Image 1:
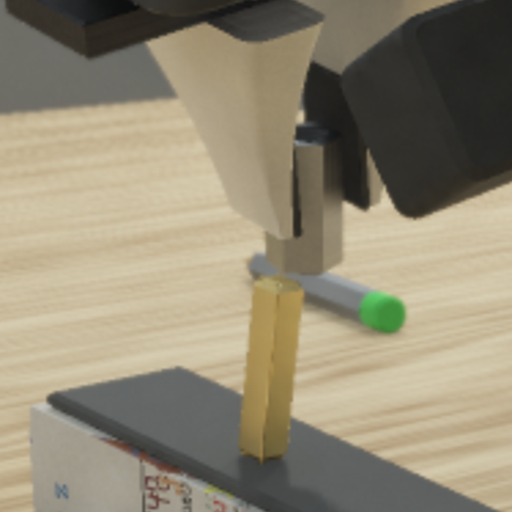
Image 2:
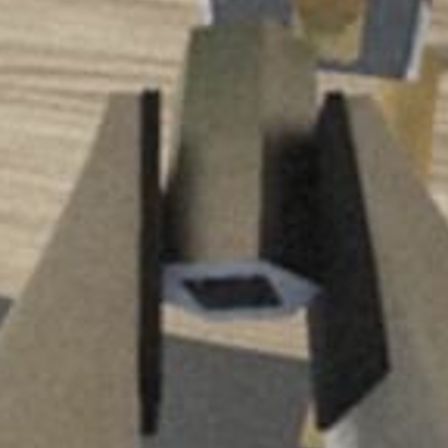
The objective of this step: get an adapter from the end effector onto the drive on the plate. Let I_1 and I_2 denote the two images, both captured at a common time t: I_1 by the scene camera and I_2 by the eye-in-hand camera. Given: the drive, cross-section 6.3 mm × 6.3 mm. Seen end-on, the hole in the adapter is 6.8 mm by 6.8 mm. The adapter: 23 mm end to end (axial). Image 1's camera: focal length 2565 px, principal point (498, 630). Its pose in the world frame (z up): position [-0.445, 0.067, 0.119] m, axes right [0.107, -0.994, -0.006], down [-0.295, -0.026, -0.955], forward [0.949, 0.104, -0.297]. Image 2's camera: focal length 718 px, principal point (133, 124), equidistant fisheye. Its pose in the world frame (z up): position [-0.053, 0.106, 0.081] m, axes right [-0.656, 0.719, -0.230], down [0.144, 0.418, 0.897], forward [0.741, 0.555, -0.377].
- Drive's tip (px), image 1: (279, 278)
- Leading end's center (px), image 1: (304, 262)
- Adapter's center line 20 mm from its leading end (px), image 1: (303, 150)
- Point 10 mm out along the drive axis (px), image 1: (285, 221)
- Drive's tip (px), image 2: (324, 45)
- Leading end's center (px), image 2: (245, 60)
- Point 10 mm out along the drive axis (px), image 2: (311, 135)
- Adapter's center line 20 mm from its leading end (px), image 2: (235, 259)
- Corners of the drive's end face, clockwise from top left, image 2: (296, 22), (354, 29), (350, 67), (296, 60)
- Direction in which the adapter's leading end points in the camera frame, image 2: [0.13, -0.82, 0.57]
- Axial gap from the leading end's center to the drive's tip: 1.5 mm
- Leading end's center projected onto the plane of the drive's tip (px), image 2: (248, 48)
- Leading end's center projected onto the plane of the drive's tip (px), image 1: (303, 270)
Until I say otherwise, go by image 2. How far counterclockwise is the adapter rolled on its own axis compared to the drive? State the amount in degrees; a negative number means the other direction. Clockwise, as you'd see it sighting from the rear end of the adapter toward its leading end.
14
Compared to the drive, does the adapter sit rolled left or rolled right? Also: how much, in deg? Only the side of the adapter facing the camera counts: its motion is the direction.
Left, 14°
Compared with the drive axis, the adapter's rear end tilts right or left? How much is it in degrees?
Right, 8°
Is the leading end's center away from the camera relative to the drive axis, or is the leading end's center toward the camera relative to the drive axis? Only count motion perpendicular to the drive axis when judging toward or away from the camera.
Away
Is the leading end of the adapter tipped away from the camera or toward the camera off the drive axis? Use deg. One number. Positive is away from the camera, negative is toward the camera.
1
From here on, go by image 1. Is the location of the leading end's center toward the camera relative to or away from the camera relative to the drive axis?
Away
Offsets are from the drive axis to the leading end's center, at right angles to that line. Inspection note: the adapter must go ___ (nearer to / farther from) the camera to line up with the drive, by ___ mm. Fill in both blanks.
Nearer to, 6.1 mm
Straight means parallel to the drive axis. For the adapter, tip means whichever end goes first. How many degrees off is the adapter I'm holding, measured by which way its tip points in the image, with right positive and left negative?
6°
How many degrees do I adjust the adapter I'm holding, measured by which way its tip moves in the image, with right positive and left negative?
-6°
